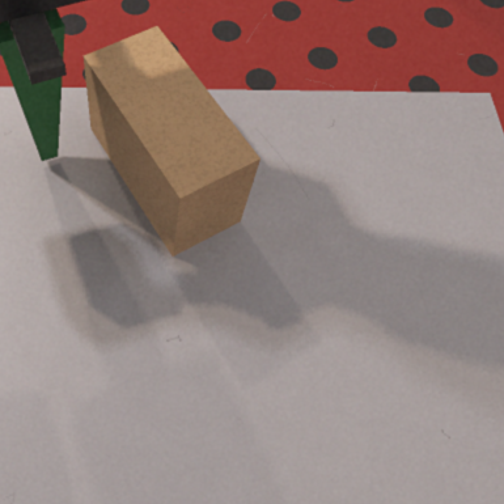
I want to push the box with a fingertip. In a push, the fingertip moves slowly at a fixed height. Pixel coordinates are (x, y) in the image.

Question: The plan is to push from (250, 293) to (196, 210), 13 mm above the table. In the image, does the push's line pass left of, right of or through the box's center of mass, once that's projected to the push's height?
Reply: Through it

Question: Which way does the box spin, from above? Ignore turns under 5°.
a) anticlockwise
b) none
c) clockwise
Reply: b
